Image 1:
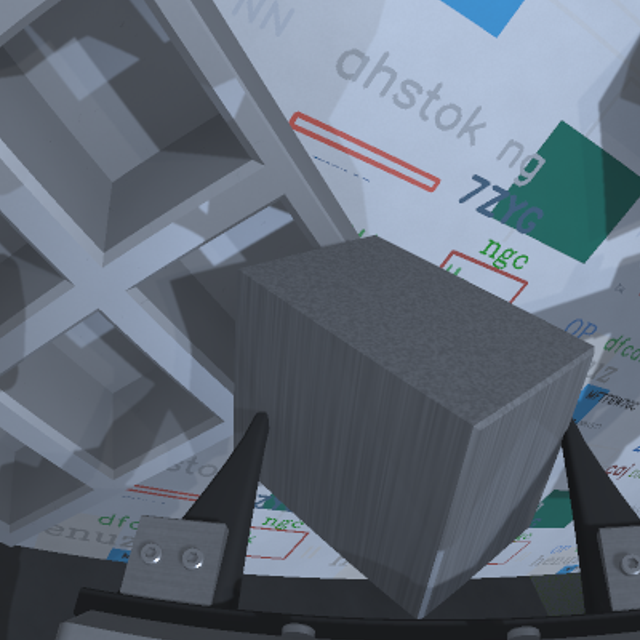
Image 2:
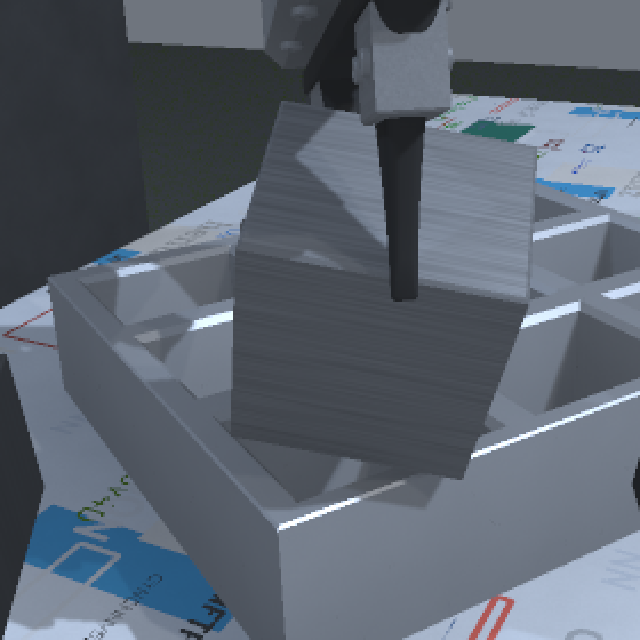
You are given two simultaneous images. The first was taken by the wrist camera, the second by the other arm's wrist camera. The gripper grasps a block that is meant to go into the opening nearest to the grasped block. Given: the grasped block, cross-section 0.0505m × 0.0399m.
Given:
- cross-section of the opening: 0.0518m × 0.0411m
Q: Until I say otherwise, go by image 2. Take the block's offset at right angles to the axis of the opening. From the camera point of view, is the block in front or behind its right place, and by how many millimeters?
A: In front, 7 mm
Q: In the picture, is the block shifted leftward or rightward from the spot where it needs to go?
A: It's shifted rightward.
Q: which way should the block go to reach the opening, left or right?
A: left
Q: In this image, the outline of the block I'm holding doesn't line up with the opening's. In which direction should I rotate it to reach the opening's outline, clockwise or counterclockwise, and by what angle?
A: Counterclockwise, 39°.
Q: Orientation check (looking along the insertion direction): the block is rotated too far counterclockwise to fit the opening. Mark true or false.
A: False
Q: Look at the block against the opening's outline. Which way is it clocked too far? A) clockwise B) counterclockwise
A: A
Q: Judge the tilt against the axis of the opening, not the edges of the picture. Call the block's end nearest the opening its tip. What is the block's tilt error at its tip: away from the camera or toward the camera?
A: The tip is off by 28° away from the camera.
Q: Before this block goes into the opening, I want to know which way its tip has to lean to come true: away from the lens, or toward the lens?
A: Toward the lens
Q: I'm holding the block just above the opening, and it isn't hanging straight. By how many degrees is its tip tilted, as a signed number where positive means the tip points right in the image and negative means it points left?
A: -7°
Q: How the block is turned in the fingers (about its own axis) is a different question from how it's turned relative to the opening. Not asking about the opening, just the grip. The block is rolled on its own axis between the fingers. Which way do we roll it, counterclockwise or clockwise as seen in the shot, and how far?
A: Counterclockwise, 13°
